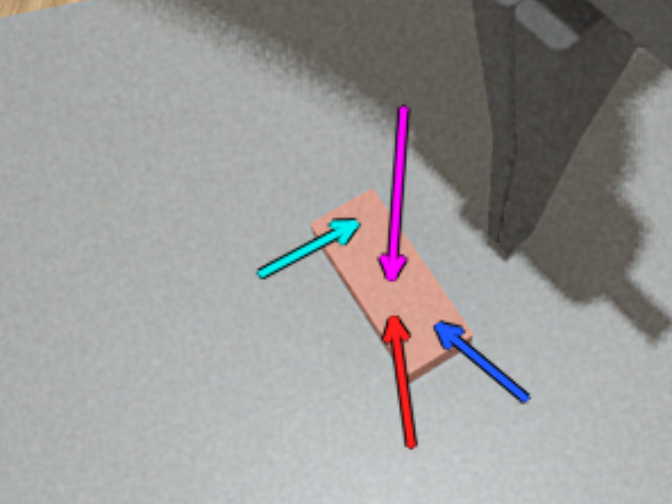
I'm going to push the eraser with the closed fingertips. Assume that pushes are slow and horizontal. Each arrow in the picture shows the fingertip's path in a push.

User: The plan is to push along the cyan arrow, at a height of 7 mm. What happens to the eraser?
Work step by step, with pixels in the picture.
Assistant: The push goes from [261, 273] to [354, 224].
In the picture, it goes mostly right.
The center of mass is at [390, 285].
The push's line passes above the center of mass.
Pushing right, above the center of mass, turns it clockwise.
Answer: It slides, and turns clockwise by about 25° (seen from above).
